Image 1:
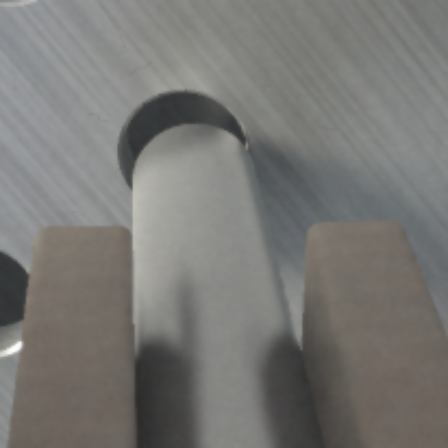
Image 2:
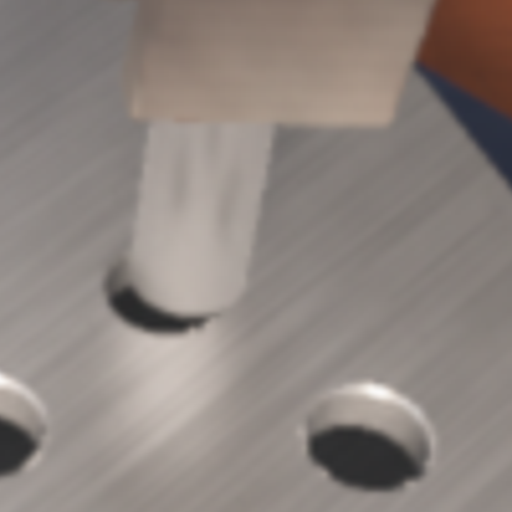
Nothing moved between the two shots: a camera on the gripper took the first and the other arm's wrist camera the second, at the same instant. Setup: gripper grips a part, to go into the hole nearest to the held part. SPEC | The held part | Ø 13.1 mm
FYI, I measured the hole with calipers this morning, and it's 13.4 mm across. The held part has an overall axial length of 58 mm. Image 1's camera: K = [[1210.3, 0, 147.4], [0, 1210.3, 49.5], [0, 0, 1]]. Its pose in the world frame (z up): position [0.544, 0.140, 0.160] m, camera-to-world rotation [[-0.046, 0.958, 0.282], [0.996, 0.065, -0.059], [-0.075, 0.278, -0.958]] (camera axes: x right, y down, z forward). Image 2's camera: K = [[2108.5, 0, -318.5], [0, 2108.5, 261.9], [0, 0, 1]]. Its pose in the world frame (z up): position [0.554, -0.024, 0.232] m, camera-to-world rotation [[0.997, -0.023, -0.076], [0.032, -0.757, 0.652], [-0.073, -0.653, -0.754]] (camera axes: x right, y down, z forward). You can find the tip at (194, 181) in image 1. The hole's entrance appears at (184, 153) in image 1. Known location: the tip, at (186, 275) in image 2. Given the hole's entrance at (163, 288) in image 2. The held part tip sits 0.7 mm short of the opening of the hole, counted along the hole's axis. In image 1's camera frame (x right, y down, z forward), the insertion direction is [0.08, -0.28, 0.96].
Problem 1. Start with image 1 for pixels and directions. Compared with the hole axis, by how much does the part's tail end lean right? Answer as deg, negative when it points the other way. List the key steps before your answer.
Tip at (194, 181)
30 mm back along its center line: (213, 329)
If it were straight, that would be at (180, 320)
The difference has a component of 34.0 px right
At about 12.17 px/mm, that's 34.0 / 12.17 = 2.8 mm
Its tail end leans asin(2.8 / 30) = 5° that way, so its tip points left
Answer: 5
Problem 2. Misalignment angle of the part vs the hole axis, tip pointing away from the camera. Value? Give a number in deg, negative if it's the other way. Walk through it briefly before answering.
If it were straight, the part would be seen about 22° from end-on
It's seen about 24° from end-on
Its tail end leans 24 - 22 = 2° farther from the camera, so its tip points closer to the camera
Answer: -2
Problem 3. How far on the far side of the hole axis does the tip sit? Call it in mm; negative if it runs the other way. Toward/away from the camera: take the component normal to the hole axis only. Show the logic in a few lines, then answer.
Image 1: tip at (194, 181), hole at (184, 153)
Image 2: tip at (186, 275), hole at (163, 288)
Let g be the gap along the axis, d the offset away from image 1's camera, and s the offset to the right in image 1
s ≈ 1.4 mm
In image 1 it looks 2.7 mm out along the axis: 0.36 g + 0.93 d - 0.01 s = 2.7
In image 2 it looks 1.9 mm out along the axis: 0.65 g + 0.13 d + 0.75 s = 1.9
Solving: g = 0.8 mm, d = 2.6 mm
Answer: 2.6
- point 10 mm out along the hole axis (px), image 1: (179, 190)
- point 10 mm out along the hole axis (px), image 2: (172, 231)
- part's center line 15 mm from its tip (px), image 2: (202, 179)
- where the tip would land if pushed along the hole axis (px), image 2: (186, 279)
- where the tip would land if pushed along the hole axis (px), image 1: (194, 178)
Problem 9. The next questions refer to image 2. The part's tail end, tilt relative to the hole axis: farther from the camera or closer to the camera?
farther
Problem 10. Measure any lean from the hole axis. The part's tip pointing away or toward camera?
toward
